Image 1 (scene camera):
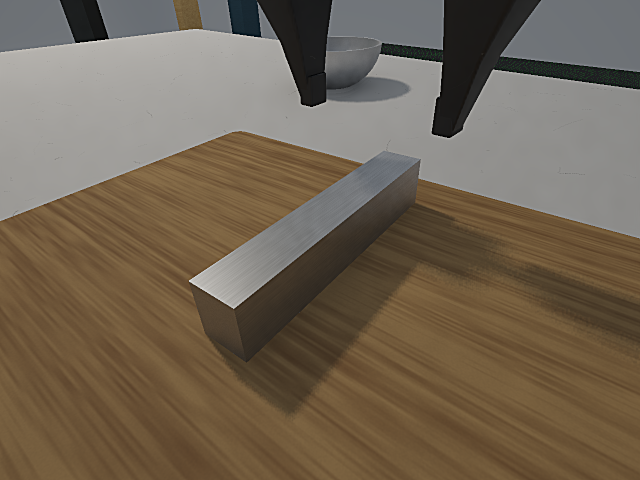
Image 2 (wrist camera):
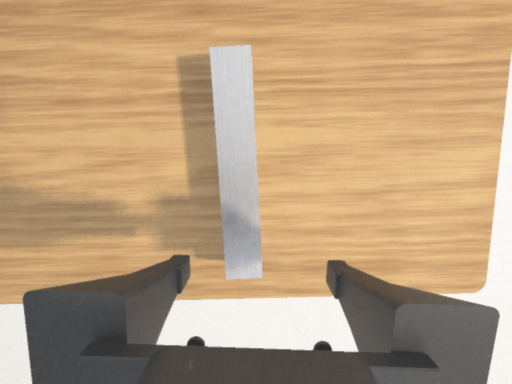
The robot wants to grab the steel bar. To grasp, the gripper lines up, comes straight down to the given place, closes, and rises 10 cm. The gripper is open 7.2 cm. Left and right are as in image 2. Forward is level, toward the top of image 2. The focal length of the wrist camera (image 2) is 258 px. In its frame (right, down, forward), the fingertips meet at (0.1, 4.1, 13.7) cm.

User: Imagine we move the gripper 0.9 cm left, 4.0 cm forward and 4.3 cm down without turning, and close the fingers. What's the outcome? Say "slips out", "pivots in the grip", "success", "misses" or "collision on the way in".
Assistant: success

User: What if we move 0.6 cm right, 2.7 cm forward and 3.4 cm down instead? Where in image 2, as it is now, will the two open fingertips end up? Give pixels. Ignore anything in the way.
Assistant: (212, 203) and (323, 207)
